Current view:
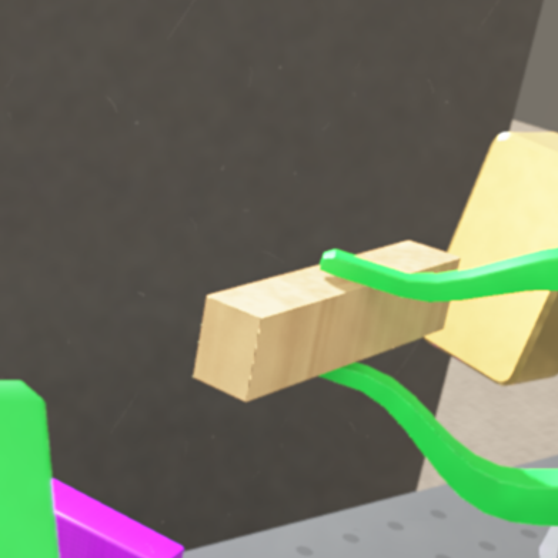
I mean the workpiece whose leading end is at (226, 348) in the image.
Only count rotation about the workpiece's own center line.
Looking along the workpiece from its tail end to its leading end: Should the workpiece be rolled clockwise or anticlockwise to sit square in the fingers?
anticlockwise
